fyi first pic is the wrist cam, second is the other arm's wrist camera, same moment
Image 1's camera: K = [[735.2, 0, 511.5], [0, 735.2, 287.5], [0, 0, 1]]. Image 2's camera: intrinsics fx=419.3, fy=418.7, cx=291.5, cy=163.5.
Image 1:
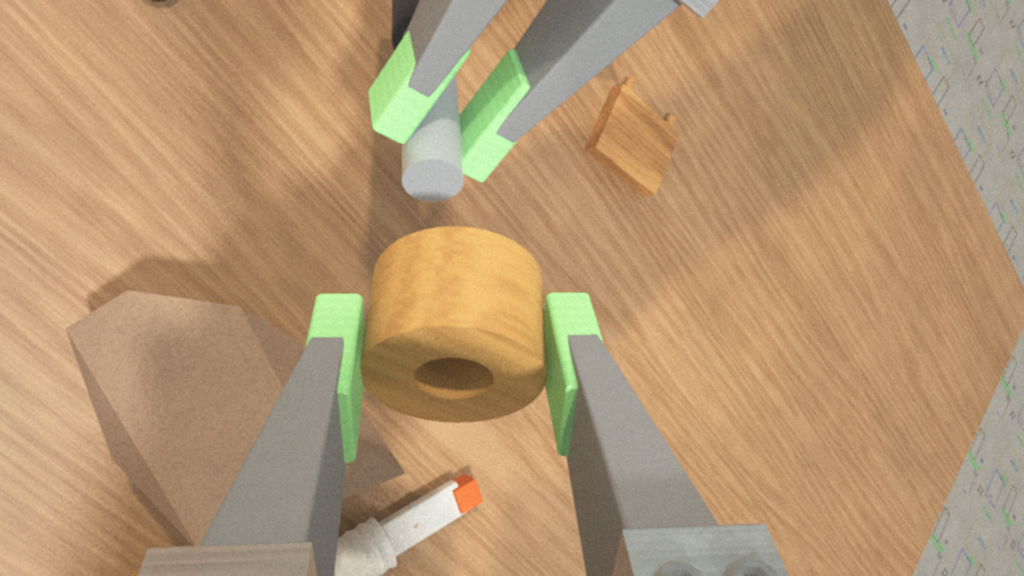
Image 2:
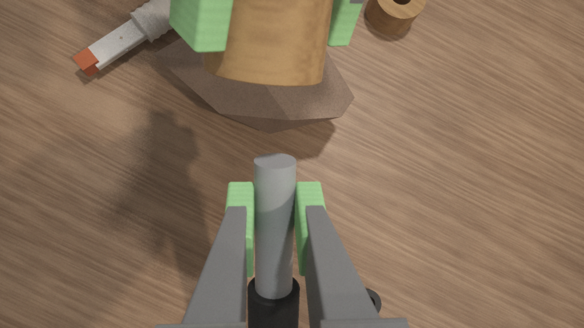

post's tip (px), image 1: [433, 181]
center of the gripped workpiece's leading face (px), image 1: [458, 282]
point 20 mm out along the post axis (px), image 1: [435, 253]
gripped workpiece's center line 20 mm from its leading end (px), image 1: [454, 369]
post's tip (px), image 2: [275, 160]
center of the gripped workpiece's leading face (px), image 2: [263, 73]
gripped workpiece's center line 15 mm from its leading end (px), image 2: [268, 17]
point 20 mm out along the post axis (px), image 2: [275, 97]
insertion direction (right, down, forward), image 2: [-0.03, 0.92, 0.38]
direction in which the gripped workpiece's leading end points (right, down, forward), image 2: [-0.12, 0.93, 0.36]
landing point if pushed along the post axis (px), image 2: [263, 163]
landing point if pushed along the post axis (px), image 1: [453, 181]

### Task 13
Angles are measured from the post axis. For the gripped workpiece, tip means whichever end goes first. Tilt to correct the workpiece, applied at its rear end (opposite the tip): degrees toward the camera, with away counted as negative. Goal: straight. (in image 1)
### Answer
-2.4°

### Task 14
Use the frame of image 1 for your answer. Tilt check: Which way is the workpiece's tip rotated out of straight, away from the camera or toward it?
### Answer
The tip is rotated 2.4° away from the camera.

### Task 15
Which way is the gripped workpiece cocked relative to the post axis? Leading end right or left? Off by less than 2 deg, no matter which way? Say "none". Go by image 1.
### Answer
right

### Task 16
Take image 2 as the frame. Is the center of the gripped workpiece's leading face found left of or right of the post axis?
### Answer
left

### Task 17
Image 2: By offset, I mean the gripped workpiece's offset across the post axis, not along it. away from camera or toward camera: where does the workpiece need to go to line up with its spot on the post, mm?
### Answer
away from camera, 2 mm
